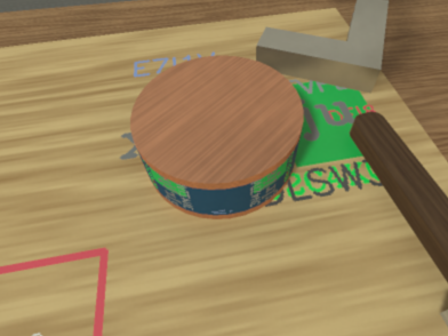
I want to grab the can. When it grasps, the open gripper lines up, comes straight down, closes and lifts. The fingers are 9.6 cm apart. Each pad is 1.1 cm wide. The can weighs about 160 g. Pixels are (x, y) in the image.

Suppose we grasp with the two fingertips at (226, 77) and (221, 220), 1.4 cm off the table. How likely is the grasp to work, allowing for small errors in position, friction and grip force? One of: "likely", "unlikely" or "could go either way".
likely
